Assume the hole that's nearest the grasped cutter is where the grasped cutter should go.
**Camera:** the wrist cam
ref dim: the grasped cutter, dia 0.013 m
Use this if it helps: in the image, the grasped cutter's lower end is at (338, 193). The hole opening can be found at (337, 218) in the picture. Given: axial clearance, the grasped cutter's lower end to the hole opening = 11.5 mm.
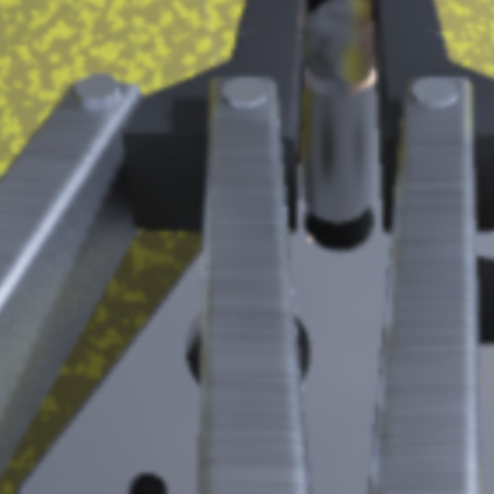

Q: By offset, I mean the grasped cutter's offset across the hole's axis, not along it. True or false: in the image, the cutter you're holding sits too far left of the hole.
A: True
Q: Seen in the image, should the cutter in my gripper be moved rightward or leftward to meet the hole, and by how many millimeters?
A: Rightward, 1.6 mm
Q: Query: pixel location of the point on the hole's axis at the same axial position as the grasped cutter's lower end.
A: (347, 194)
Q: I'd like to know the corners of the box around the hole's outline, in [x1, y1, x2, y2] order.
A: [303, 188, 371, 249]
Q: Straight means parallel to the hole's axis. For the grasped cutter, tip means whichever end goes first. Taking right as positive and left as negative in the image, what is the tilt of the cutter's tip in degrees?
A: 9°
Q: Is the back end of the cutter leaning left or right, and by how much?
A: Left, 9°
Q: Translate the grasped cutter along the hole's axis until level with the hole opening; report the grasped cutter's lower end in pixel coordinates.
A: (328, 218)
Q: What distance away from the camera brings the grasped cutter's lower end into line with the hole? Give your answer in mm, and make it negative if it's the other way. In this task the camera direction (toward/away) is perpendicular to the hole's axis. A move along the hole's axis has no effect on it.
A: 0.6
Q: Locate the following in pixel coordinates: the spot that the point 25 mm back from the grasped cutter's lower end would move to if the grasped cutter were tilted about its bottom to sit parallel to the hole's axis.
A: (361, 131)
